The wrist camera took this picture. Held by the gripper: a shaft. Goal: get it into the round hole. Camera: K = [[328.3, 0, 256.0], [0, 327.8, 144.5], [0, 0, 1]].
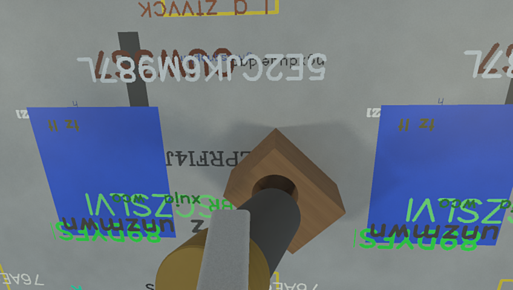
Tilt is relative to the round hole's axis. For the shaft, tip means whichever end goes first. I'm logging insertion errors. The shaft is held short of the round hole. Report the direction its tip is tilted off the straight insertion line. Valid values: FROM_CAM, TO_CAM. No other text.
FROM_CAM

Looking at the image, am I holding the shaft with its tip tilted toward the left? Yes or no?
No

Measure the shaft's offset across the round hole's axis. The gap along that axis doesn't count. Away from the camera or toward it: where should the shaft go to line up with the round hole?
Away from it

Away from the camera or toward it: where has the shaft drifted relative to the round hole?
Toward it

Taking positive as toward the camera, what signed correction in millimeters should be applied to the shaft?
-8.5 mm
